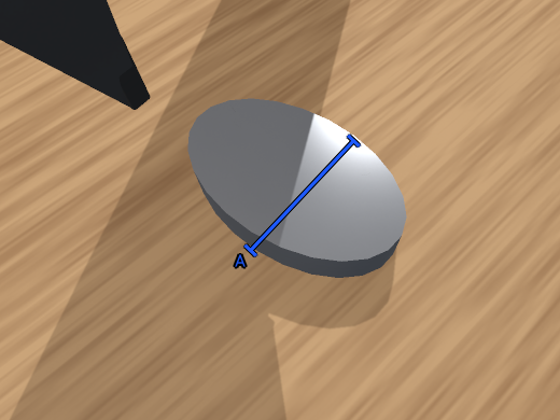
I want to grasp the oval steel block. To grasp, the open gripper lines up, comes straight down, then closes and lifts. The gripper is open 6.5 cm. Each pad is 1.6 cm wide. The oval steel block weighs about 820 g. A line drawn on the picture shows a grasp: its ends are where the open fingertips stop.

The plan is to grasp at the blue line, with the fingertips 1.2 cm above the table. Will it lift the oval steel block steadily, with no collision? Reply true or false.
true
